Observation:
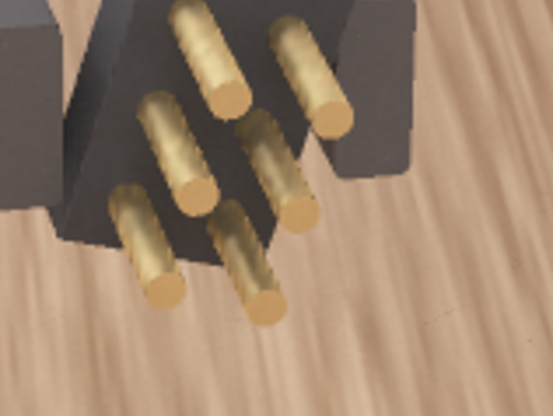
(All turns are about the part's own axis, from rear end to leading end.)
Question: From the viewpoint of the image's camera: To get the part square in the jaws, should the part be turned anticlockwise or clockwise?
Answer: anticlockwise
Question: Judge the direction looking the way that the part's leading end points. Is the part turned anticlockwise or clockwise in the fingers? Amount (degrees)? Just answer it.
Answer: 17° anticlockwise
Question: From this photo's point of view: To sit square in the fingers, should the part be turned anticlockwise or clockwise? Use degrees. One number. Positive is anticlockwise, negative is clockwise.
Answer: 17
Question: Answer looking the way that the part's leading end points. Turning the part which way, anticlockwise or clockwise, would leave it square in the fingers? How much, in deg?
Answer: 17° clockwise
